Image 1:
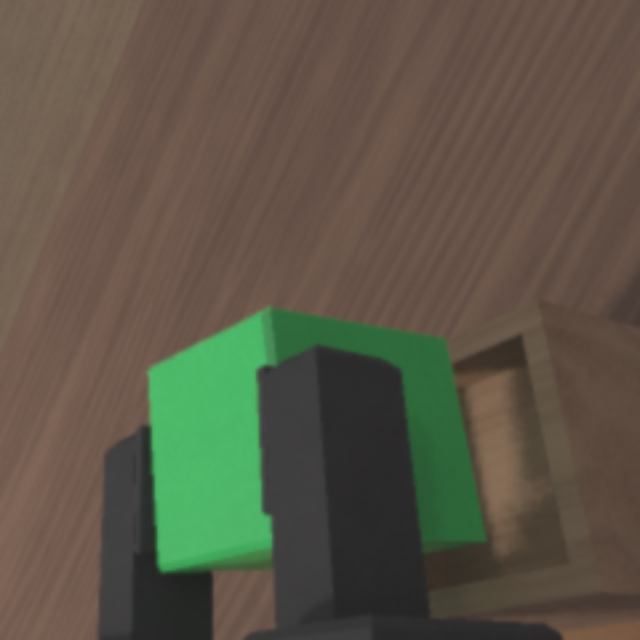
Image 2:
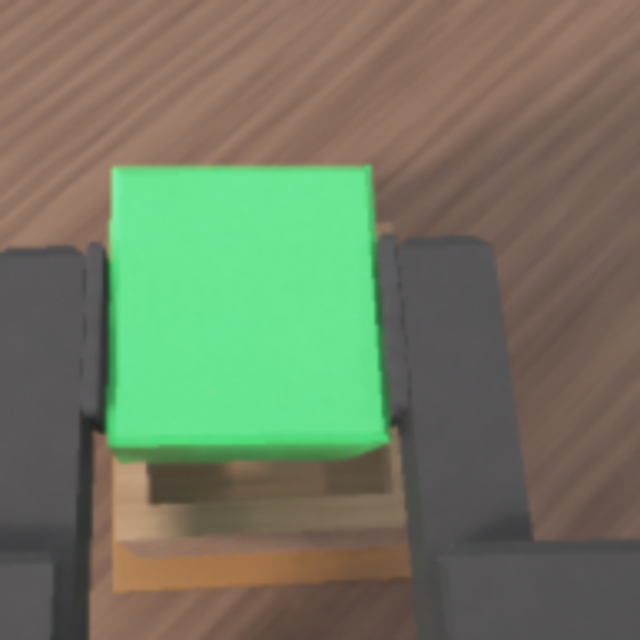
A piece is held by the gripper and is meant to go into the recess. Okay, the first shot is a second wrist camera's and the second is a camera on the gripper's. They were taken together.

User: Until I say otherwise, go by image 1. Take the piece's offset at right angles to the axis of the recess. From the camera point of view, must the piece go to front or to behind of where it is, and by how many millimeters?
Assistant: To front, 4.3 mm
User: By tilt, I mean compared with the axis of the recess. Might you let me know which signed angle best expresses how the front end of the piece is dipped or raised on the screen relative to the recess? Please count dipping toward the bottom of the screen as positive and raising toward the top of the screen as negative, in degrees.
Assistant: -3°
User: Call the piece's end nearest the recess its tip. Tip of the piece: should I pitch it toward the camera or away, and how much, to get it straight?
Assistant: Toward, 5°
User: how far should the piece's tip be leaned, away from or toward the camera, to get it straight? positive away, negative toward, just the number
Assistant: -5°
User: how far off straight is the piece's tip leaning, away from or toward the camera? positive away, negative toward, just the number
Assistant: +5°
